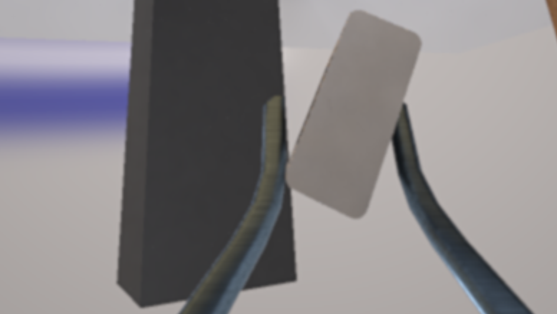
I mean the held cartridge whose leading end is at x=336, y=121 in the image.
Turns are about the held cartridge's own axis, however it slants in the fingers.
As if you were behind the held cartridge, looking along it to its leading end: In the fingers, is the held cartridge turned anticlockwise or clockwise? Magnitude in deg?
Clockwise, 23.9 degrees

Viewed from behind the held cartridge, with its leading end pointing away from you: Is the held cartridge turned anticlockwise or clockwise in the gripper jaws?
Clockwise

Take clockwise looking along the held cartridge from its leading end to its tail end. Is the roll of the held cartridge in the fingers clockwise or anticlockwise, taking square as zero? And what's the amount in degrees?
Anticlockwise, 23.9 degrees
